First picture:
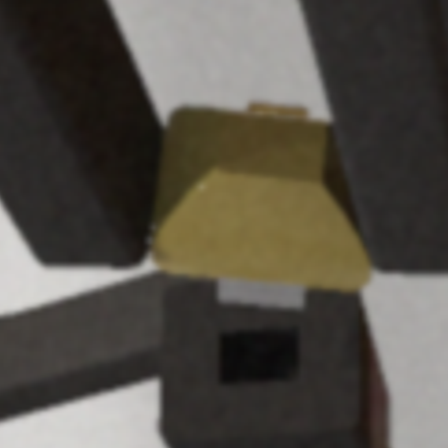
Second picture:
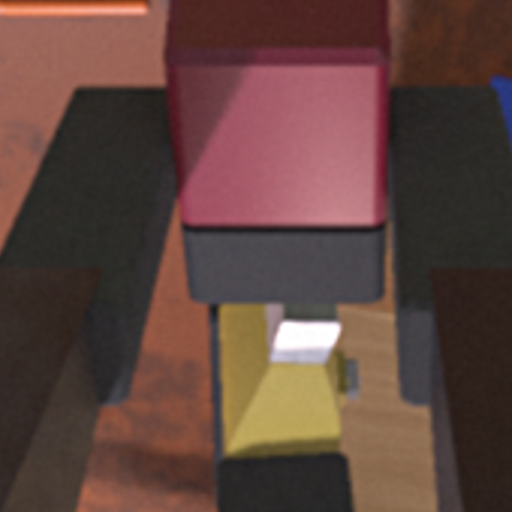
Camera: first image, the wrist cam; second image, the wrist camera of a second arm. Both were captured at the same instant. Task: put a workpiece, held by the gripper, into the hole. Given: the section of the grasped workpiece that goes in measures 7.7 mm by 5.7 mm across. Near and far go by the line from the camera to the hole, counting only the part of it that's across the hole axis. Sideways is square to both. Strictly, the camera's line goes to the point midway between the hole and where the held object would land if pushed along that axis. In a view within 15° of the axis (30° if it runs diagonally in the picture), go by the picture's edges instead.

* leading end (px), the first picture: (263, 277)
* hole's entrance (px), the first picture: (260, 354)
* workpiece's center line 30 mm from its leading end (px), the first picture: (272, 161)
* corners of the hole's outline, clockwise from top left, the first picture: (220, 330), (300, 325), (299, 378), (219, 384)
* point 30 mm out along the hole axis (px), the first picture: (199, 202)
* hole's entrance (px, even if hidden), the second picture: (289, 221)
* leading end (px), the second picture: (308, 290)
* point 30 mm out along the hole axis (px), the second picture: (296, 410)
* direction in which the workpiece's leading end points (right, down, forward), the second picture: [0.18, -0.55, -0.82]
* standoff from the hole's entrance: 13 mm
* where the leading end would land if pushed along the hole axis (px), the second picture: (306, 201)
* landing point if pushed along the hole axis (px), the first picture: (286, 338)

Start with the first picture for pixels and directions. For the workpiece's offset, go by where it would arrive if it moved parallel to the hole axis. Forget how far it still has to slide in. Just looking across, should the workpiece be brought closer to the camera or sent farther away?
closer

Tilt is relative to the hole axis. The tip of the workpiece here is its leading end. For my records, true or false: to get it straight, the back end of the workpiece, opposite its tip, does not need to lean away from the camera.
False

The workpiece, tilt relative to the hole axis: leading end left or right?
left

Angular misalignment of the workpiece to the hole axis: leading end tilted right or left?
left

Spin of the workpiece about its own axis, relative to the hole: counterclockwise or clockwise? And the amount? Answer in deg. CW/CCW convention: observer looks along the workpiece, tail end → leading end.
clockwise, 5 degrees

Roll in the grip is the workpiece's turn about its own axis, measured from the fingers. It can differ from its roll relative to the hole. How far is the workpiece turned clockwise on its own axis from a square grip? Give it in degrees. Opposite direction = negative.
+1

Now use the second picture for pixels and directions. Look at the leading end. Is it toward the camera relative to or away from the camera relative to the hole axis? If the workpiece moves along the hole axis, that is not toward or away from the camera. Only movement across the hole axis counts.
away

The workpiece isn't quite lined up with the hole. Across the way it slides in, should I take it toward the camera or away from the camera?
toward

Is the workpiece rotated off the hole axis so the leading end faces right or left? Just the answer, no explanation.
right

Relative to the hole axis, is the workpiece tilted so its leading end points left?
no
